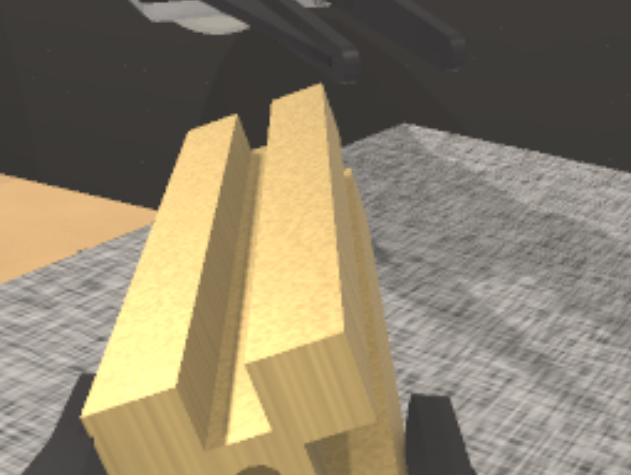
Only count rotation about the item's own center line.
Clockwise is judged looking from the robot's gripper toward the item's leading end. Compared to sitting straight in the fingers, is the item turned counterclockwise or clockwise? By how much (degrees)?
23.5° counterclockwise
